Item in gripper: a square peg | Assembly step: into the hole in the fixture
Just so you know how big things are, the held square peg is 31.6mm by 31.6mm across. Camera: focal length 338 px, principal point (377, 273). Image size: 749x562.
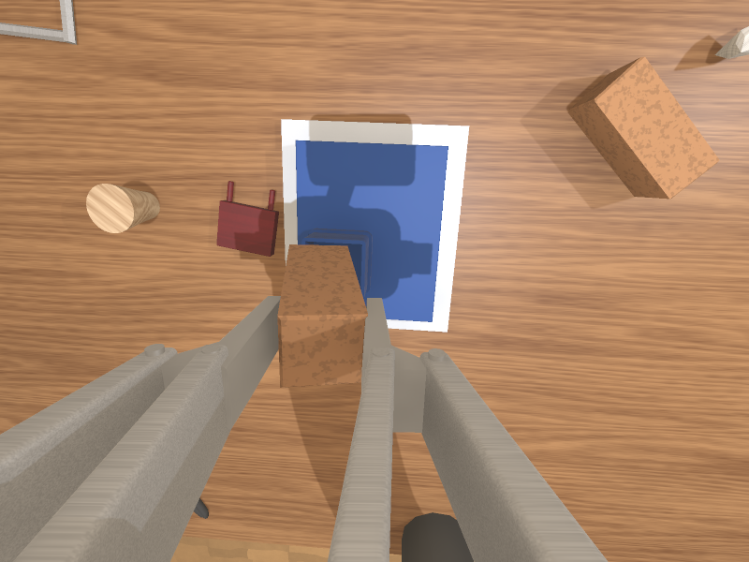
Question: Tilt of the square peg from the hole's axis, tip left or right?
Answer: left
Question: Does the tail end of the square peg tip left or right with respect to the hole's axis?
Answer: right
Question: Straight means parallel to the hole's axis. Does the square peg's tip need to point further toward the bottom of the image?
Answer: Yes
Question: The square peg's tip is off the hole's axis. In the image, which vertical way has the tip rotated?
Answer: Up
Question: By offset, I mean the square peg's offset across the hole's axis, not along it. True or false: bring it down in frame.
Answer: True
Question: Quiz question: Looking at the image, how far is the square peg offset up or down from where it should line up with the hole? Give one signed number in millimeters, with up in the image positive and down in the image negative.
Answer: +3 mm
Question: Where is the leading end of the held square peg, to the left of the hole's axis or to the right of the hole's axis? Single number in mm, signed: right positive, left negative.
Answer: -6
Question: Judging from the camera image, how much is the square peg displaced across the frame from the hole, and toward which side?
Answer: 6 mm toward the left
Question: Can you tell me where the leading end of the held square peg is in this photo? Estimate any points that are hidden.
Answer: (318, 270)
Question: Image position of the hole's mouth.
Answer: (333, 270)
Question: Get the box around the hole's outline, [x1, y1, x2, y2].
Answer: [305, 241, 362, 298]
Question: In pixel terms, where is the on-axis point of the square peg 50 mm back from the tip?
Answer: (321, 315)
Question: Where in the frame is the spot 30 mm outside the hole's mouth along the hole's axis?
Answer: (322, 284)
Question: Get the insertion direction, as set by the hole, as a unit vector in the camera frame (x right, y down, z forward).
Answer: [0.06, -0.26, 0.96]
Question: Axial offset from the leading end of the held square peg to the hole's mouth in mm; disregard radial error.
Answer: 13 mm
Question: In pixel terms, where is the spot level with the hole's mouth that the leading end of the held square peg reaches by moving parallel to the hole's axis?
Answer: (323, 265)
